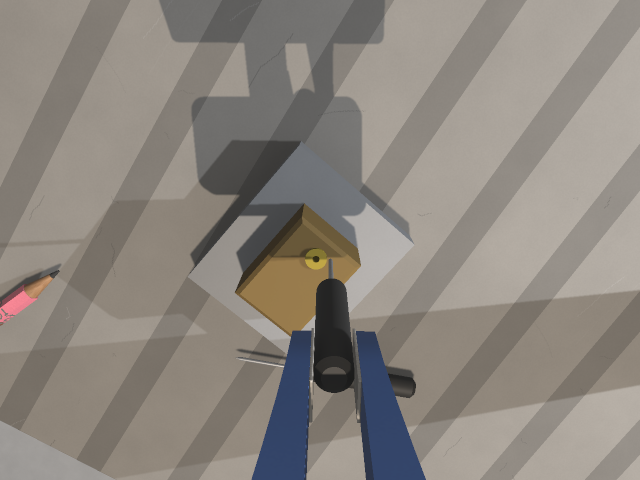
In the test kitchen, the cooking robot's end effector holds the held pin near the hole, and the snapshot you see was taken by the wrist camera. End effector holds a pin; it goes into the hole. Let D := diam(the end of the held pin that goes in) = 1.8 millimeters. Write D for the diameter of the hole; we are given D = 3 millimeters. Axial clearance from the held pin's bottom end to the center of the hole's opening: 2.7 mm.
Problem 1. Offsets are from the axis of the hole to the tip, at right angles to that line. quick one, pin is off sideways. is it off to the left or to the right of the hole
to the right
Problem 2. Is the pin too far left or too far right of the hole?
right
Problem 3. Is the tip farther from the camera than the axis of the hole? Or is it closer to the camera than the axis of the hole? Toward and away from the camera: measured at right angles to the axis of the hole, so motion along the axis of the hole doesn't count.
Closer
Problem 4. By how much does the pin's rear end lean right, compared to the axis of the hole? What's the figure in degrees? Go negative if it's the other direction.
0
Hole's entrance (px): (315, 259)
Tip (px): (330, 258)
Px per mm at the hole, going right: 2.4
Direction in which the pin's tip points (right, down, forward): [0.01, -0.29, 0.96]
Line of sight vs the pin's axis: 19 degrees
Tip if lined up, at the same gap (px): (315, 261)
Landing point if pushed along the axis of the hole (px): (330, 256)
